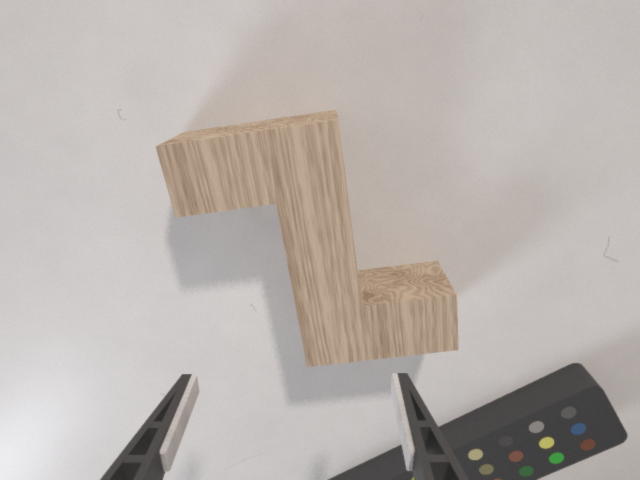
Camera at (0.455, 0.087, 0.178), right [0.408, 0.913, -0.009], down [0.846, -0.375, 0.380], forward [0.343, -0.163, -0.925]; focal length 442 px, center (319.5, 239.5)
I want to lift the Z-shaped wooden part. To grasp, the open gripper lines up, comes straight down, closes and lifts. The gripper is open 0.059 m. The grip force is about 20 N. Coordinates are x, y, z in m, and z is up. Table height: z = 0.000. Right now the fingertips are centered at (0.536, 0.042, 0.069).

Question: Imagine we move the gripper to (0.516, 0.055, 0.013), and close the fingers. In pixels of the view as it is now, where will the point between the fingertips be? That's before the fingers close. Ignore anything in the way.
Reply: (312, 240)

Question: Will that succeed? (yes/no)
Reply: yes

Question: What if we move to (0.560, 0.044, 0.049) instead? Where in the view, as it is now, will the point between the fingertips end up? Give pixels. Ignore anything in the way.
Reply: (333, 391)

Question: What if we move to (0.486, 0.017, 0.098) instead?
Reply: (86, 339)
